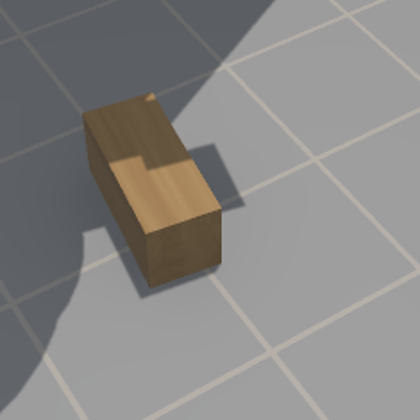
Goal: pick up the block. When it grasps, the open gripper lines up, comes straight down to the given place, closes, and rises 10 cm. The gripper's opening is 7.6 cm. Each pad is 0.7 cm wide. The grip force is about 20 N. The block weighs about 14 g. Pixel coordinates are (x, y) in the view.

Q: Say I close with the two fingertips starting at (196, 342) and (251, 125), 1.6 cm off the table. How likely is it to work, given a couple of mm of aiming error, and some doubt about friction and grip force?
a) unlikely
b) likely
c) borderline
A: a
